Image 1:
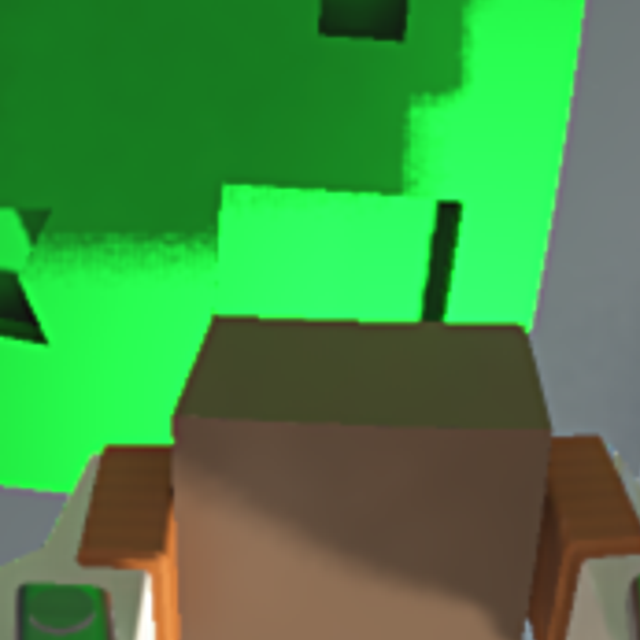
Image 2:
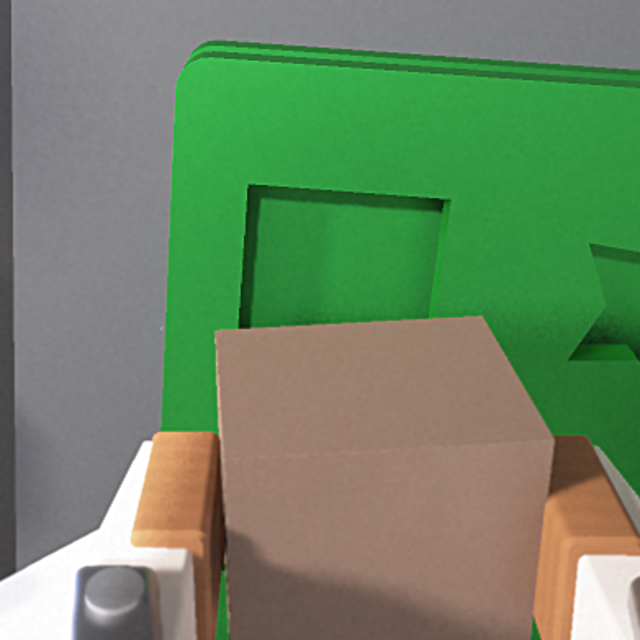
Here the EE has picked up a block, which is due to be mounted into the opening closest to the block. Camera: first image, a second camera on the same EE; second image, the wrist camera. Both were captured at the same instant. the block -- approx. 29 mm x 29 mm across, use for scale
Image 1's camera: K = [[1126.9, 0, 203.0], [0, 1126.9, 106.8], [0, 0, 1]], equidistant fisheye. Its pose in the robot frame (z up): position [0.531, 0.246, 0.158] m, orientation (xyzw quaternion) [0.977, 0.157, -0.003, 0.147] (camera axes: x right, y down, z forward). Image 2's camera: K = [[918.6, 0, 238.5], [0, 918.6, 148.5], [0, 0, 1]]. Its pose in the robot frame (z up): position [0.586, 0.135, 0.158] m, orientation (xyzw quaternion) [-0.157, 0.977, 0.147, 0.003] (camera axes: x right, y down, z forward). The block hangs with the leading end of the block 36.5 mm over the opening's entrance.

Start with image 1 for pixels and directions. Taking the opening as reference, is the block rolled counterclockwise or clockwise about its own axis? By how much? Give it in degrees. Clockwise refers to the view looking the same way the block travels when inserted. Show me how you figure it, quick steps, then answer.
Across its leading end, its midline runs from (214, 448) to (512, 459)
Matched to the opening, that would run from (214, 437) to (510, 470)
So it's rolled about 5° counterclockwise
So: counterclockwise, 5°

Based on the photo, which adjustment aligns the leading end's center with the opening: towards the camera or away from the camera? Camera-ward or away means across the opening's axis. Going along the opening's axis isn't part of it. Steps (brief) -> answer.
Image 1: leading end at (363, 455), opening at (332, 302)
Image 2: leading end at (347, 433), opening at (339, 284)
Let g be the gap along the axis, d the offset away from image 1's camera, and s the offset to the right in image 1
s ≈ 1.3 mm
In image 1 it looks 15.3 mm out along the axis: 0.45 g + 0.89 d - 0.01 s = 15.3
In image 2 it looks 16.7 mm out along the axis: 0.43 g - 0.9 d + 0.01 s = 16.7
Solving: g = 36.4 mm, d = -1.2 mm
So: away

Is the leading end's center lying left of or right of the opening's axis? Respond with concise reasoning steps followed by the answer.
Leading end at (363, 455), opening at (332, 302)
Gap along the axis ≈ 36.5 mm
Pushed straight in, it lands at (341, 292)
Its miss has a component of 10.2 px right
Scale that way ≈ 7.95 px/mm
Offset = 10.2 / 7.95 = 1.3 mm
So: right

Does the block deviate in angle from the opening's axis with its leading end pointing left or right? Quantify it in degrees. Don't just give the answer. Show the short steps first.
Leading end at (363, 455)
20 mm back along its center line: (353, 575)
If it were straight, that would be at (379, 590)
The difference has a component of 24.4 px left
At about 12.32 px/mm, that's 24.4 / 12.32 = 2.0 mm
Its tail end leans asin(2.0 / 20) = 6° that way, so its leading end points right
So: right, 6°

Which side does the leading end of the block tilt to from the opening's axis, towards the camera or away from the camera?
away

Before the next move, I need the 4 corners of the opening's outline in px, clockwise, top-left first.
(222, 183), (464, 201), (430, 408), (207, 394)

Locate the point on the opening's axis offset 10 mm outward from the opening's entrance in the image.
(336, 340)

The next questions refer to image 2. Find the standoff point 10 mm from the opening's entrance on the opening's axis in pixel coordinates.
(343, 314)

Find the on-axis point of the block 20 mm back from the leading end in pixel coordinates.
(383, 572)

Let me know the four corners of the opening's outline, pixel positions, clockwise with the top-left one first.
(247, 183), (451, 199), (426, 379), (235, 363)

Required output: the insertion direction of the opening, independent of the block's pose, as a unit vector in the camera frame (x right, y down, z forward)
[0.05, -0.29, 0.96]

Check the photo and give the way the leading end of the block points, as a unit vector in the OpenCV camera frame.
[-0.06, -0.36, 0.93]

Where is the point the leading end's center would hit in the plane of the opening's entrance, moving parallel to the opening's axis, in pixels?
(332, 293)

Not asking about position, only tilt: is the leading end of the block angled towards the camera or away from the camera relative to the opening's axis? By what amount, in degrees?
towards, 5°

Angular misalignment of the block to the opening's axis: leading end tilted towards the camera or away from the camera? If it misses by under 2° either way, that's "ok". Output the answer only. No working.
towards

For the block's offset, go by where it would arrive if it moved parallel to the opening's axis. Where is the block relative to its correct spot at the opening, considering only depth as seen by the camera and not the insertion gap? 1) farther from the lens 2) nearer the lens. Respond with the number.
1

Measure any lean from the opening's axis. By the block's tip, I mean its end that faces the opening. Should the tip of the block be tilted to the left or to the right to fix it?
The tip should be tilted to the right.

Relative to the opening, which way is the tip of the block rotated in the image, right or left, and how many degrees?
Left, 6 degrees
